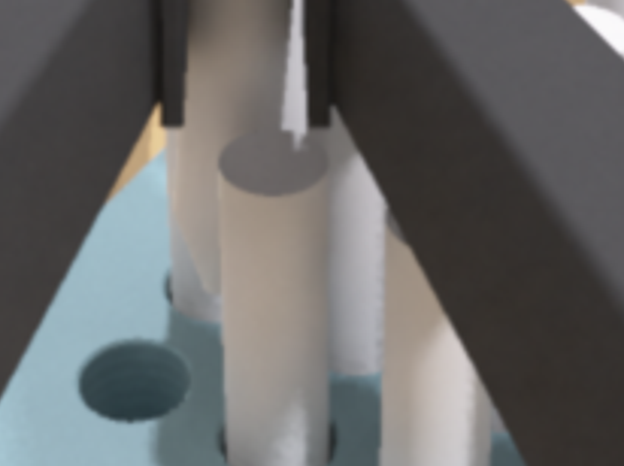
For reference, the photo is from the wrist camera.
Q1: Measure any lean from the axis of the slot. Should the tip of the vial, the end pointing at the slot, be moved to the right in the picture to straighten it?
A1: Yes
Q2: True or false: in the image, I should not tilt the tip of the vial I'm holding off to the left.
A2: True
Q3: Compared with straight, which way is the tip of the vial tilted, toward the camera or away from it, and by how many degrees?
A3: Toward the camera, 7°
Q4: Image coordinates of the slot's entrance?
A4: (134, 379)
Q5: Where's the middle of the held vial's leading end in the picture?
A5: (216, 287)
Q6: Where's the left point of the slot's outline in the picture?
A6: (78, 382)
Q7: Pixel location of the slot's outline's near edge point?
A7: (134, 420)
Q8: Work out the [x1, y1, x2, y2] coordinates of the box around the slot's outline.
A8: [78, 340, 189, 420]
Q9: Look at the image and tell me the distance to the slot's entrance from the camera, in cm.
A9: 17.5 cm
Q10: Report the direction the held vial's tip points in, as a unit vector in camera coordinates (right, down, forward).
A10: [-0.08, 0.94, 0.33]
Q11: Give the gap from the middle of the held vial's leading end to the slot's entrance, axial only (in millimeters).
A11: 10.3 mm
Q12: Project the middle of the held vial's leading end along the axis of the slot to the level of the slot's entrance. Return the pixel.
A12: (219, 374)
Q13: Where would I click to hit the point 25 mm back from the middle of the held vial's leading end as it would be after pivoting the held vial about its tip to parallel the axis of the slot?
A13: (209, 56)
